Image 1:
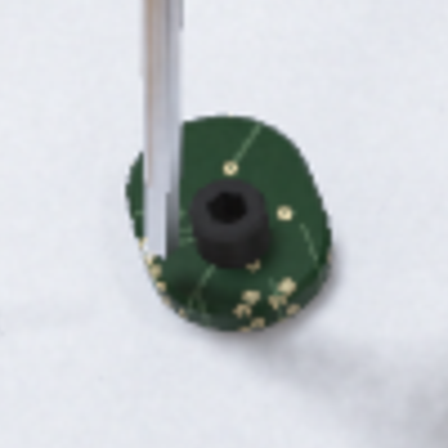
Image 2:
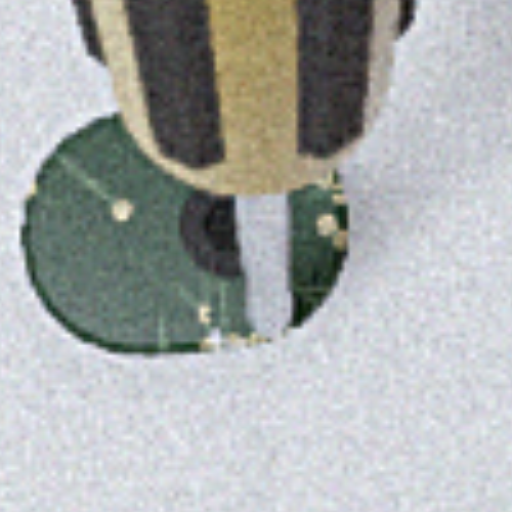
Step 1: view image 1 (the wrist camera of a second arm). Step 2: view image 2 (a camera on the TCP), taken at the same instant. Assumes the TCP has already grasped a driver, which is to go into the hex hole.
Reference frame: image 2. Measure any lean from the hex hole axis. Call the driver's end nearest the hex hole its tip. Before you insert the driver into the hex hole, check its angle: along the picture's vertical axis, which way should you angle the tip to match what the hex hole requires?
Up
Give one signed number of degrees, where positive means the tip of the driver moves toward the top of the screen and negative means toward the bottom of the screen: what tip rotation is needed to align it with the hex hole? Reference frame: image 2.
7.8
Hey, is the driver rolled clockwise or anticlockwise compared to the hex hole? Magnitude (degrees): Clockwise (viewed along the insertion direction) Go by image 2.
Unclear from this view: probably between 26.0° clockwise and 3.0° anticlockwise. I'd look again from closer, or from another side.
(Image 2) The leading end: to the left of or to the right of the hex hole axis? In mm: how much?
Right, 3.1 mm
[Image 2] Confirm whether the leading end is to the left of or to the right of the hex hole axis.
Right
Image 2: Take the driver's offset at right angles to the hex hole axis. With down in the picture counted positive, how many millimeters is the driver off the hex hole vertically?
6.8 mm
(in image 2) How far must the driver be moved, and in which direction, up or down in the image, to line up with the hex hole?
6.8 mm up
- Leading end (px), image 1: (162, 244)
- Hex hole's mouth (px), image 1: (227, 207)
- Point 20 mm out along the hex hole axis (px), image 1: (202, 59)
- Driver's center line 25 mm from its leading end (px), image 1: (162, 59)
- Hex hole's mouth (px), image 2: (228, 225)
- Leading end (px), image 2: (269, 318)
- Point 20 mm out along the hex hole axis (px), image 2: (208, 202)
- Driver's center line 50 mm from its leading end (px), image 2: (258, 158)
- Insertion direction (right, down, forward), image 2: [0.04, 0.19, 0.98]
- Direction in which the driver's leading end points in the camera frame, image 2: [0.00, 0.32, 0.95]
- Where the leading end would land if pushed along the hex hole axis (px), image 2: (269, 318)
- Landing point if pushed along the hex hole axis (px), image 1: (162, 247)
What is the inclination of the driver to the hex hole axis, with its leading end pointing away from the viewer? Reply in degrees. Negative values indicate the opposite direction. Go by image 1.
+2.0
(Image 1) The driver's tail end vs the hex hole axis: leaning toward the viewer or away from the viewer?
Toward
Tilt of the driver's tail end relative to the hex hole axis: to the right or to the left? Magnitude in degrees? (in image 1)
Right, 7.9°
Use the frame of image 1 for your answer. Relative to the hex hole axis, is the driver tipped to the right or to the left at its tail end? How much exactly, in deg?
Right, 7.9°
